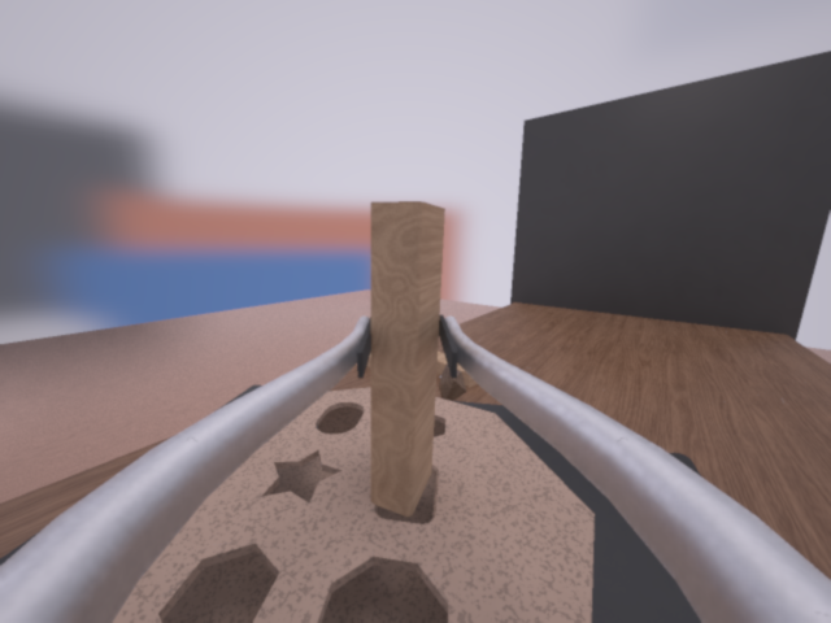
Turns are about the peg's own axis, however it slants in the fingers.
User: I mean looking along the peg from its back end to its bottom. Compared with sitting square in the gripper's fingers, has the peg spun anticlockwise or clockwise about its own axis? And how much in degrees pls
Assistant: clockwise, 22°
